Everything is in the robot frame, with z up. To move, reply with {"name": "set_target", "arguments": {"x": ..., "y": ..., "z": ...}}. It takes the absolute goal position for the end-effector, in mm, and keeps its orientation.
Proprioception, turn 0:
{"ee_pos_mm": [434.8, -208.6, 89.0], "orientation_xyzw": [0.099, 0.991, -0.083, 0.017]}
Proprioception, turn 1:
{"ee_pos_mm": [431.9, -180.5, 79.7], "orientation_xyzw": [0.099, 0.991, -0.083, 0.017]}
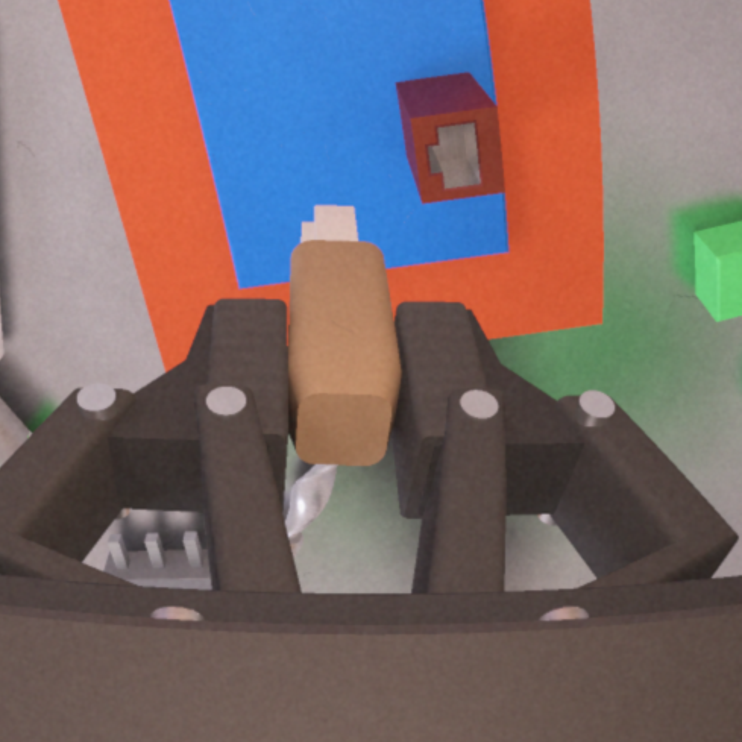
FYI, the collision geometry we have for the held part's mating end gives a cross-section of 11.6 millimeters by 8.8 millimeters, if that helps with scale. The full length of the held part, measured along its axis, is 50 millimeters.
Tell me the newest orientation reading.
[0.099, 0.991, -0.083, 0.017]

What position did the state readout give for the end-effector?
[431.9, -180.5, 79.7]
